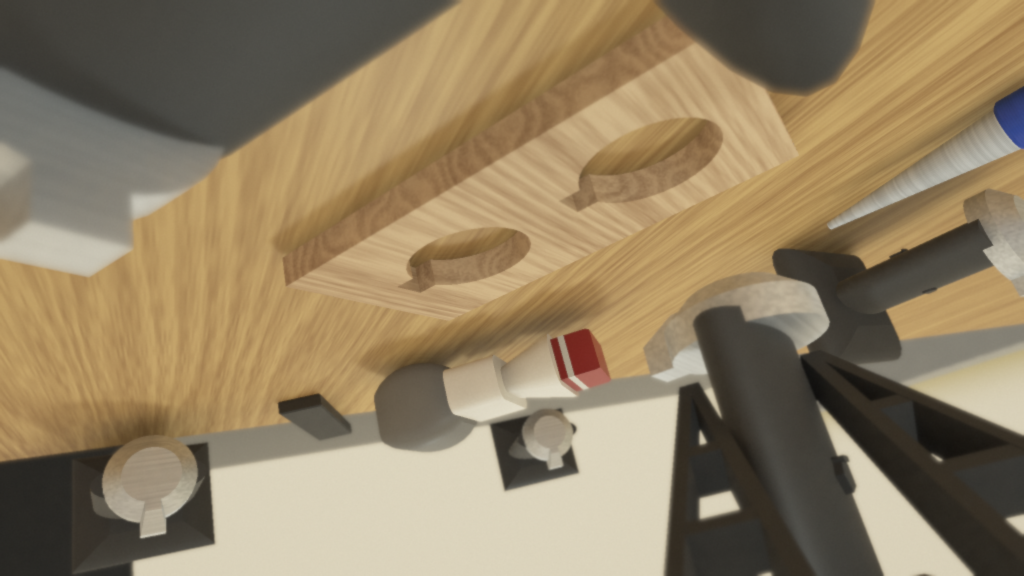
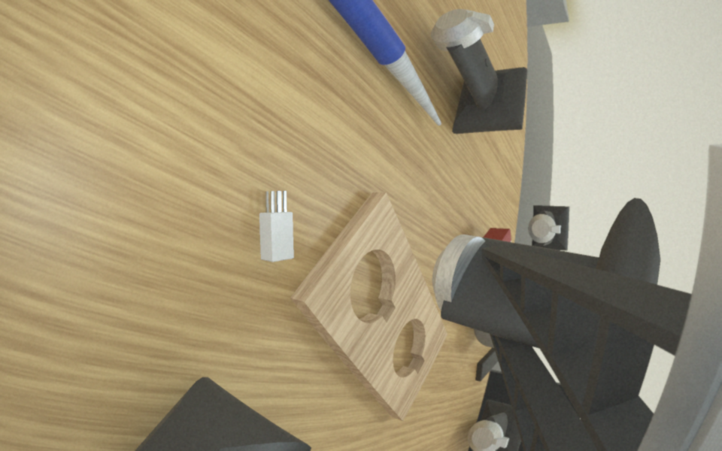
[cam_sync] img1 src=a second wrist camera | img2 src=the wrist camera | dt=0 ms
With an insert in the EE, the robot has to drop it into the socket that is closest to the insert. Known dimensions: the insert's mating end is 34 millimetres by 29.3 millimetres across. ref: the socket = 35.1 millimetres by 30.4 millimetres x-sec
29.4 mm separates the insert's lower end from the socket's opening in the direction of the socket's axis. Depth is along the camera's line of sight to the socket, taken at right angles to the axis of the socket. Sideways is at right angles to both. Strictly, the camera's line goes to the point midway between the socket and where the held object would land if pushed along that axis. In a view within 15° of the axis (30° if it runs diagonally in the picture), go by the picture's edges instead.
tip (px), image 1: (730, 294)
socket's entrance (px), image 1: (649, 164)
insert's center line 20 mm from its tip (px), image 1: (764, 390)
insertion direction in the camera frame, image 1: [-0.23, -0.91, 0.35]
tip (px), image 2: (446, 271)
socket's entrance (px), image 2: (374, 286)
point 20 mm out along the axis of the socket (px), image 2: (417, 294)
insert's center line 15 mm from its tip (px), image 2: (482, 280)
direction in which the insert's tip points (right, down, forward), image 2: [-0.71, -0.14, 0.69]
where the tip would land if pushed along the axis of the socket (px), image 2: (381, 263)
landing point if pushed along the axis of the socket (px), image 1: (682, 169)
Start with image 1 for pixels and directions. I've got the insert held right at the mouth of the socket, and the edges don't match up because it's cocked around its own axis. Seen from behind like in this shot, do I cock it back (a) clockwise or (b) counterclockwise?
a
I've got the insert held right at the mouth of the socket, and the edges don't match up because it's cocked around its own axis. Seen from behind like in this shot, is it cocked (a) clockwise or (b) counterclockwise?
b
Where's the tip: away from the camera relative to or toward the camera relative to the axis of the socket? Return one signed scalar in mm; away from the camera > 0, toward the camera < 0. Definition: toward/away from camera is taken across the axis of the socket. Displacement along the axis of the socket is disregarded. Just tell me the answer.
8
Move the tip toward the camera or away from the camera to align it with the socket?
toward
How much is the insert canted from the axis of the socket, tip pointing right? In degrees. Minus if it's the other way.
2
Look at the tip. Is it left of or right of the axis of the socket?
right
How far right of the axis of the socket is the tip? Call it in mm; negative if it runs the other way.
6
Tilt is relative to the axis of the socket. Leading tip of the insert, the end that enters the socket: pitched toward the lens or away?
Away
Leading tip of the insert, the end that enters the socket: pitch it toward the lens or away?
Toward the lens
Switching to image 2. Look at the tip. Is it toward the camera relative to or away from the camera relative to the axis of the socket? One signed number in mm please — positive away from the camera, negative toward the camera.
2
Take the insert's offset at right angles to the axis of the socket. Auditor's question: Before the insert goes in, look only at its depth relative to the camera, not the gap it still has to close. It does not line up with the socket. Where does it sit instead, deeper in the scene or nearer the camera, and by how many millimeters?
Deeper in the scene, 2 mm
